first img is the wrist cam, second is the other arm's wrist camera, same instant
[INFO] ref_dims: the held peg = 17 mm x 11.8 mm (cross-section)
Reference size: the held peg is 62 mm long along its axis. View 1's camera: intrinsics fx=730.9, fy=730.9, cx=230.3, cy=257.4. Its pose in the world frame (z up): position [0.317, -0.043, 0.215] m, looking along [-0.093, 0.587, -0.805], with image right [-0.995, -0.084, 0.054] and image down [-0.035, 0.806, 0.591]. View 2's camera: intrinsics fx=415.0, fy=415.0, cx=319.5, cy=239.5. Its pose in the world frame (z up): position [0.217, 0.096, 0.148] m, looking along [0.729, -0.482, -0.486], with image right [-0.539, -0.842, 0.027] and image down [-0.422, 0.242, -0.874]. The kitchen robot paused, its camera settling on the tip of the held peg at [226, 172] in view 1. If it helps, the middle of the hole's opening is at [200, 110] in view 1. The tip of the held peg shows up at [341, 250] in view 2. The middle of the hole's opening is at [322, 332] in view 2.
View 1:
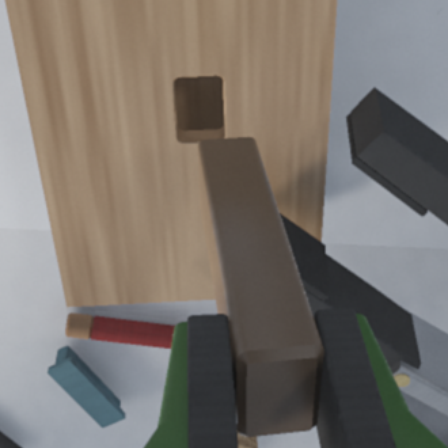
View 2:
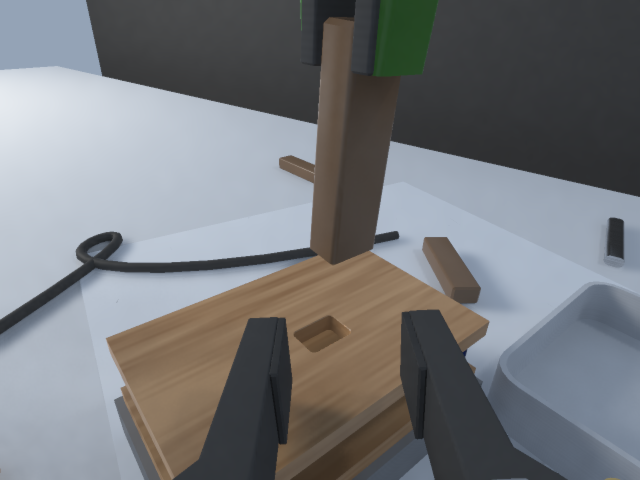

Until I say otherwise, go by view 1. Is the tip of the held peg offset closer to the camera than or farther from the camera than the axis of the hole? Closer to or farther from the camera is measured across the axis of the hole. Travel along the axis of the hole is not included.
Closer
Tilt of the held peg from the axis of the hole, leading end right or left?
Left
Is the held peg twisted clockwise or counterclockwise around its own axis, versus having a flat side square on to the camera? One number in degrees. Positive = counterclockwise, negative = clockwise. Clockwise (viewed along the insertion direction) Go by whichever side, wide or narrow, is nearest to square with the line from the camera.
-11
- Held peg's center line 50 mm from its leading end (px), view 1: [266, 338]
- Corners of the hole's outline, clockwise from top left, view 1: [172, 77], [223, 75], [225, 141], [177, 143]
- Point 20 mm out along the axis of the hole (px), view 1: [201, 149]
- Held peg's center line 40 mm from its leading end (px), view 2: [356, 118]
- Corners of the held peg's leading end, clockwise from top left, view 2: [312, 250], [349, 236], [369, 250], [332, 265]
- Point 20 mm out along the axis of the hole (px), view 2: [324, 285]
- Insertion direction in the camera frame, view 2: [-0.03, 0.87, 0.49]
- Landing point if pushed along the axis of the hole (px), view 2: [336, 337]
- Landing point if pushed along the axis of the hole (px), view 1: [219, 101]
